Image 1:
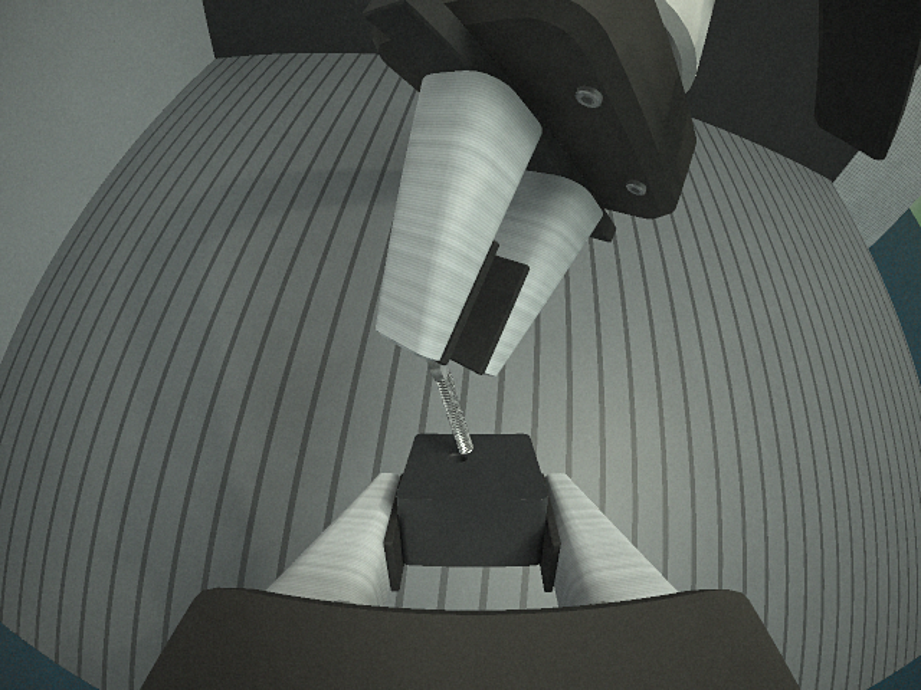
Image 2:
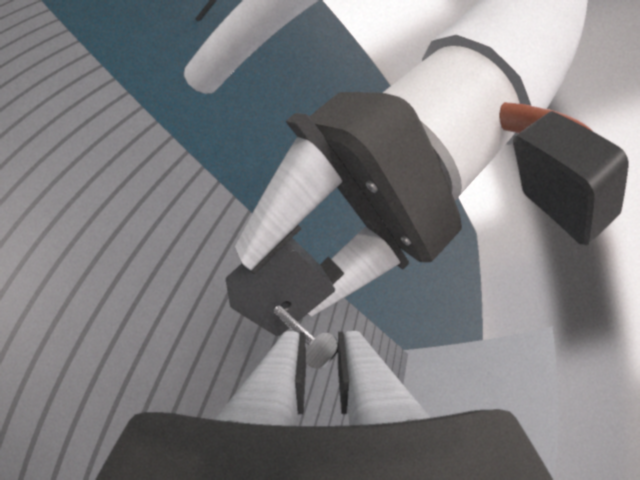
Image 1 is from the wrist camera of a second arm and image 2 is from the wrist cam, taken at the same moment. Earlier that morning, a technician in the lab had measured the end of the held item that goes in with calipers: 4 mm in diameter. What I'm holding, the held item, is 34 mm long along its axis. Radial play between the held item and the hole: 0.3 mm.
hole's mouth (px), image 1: (457, 457)
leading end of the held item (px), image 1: (466, 449)
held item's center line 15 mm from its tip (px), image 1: (451, 403)
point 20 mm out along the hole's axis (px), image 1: (456, 381)
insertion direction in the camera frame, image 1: [0.00, 0.98, 0.20]
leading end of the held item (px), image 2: (277, 309)
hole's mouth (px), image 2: (286, 305)
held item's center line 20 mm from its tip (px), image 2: (306, 337)
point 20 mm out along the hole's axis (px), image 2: (299, 338)
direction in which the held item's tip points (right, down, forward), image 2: [-0.66, -0.41, 0.63]
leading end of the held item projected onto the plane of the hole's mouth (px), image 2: (277, 308)
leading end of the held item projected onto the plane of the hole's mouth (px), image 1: (466, 452)
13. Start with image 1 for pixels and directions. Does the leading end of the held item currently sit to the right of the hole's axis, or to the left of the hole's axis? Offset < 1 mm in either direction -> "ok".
right
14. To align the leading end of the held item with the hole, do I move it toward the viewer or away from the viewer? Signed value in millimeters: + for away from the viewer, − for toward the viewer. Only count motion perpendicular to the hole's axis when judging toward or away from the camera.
-3.4
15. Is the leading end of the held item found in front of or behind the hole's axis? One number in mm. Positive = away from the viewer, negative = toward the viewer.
3.4
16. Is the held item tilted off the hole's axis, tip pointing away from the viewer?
yes
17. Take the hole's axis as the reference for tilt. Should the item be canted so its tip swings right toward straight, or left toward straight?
Left
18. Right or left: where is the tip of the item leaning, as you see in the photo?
right
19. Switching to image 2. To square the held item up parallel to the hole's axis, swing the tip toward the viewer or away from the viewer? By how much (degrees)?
5.3 degrees away
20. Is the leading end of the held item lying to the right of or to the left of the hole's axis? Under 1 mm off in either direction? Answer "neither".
left
